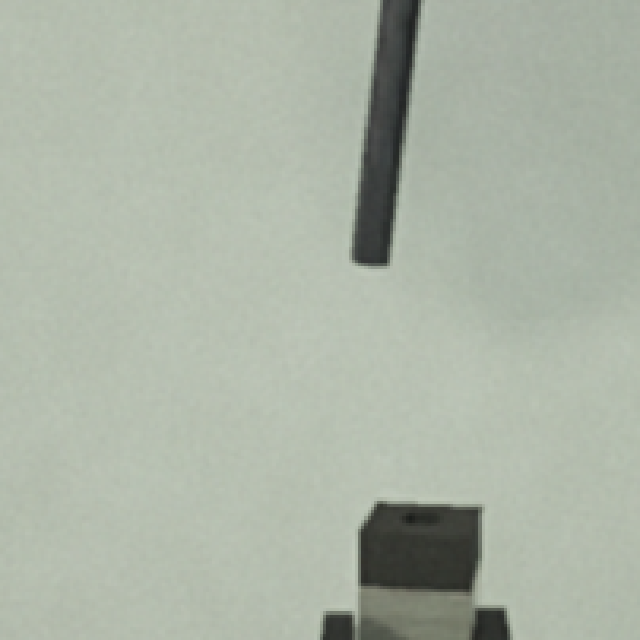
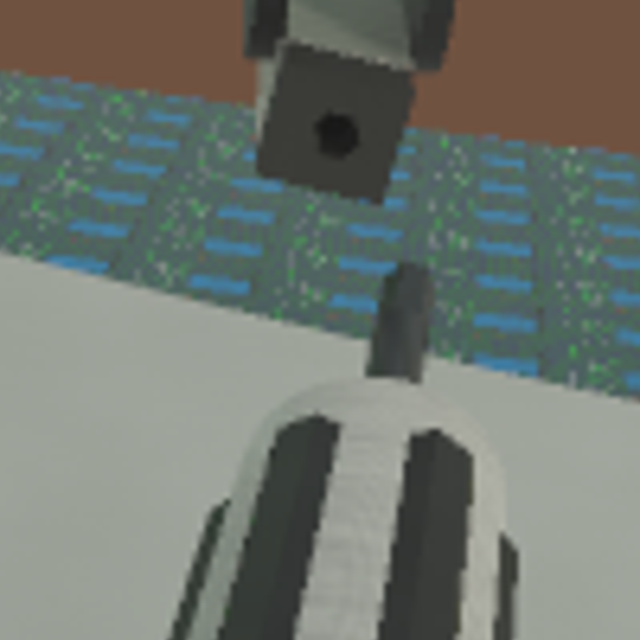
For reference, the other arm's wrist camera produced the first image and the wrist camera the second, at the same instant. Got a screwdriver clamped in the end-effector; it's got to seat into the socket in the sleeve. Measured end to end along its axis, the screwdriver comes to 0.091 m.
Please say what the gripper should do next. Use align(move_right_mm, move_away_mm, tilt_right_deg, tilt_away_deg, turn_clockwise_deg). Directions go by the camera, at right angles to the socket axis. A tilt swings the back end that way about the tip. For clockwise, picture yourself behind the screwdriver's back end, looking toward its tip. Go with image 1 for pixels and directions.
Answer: align(5.4, -1.1, -7, 3, 2)
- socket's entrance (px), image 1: (422, 518)
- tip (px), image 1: (369, 264)
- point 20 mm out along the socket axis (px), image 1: (423, 327)
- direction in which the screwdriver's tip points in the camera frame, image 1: [-0.12, 0.99, 0.10]
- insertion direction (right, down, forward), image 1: [-0.01, 1.00, 0.04]
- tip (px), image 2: (410, 283)
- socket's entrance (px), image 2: (334, 136)
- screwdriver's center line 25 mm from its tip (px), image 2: (385, 418)
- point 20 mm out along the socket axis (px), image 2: (339, 231)
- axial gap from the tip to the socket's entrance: 26 mm
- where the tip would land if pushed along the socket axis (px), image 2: (396, 153)
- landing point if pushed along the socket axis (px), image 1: (369, 515)

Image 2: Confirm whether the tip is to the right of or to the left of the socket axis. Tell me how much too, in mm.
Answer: 5 mm right

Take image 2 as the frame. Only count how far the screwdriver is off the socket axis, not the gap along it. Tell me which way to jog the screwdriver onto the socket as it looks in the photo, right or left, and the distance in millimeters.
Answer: Left, 5 millimeters
